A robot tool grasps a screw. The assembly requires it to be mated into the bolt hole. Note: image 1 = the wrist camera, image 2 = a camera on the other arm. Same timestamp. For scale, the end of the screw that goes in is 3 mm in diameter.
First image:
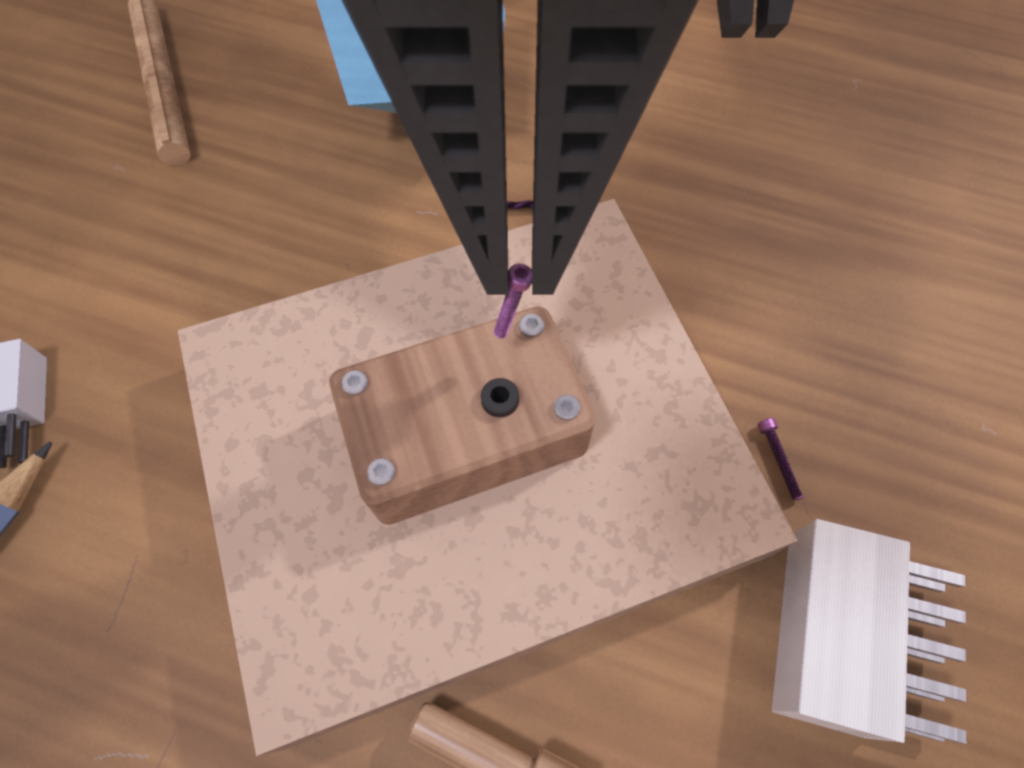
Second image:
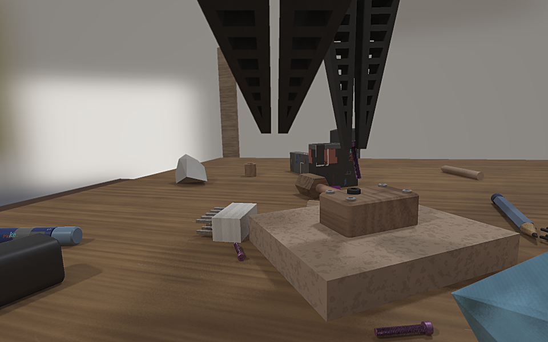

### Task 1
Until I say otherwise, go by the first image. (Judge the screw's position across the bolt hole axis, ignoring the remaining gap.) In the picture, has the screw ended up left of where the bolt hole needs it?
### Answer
No
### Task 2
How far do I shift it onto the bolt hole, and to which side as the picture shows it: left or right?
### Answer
0.9 mm to the left
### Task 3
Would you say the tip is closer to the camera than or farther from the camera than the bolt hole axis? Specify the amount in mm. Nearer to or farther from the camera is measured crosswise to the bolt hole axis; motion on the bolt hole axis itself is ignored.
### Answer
10.2 mm farther
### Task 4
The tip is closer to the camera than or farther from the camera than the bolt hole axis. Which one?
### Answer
Farther
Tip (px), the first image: (500, 332)
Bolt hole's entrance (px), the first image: (499, 394)
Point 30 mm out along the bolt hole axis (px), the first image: (495, 323)
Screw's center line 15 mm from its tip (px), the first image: (514, 293)
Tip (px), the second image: (358, 178)
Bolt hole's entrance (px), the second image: (353, 188)
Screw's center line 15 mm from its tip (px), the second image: (354, 152)
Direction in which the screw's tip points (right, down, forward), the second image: [0.22, 0.96, 0.18]
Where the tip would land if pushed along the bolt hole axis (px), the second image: (358, 192)
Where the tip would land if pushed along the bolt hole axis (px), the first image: (501, 351)
